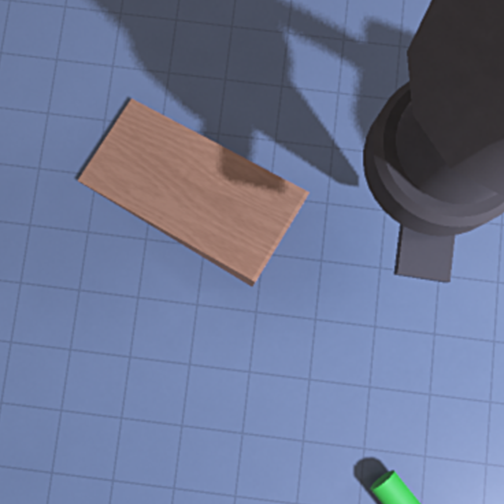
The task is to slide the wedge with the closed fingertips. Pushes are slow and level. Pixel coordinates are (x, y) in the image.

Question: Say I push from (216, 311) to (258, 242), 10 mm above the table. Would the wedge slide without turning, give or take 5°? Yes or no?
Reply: No
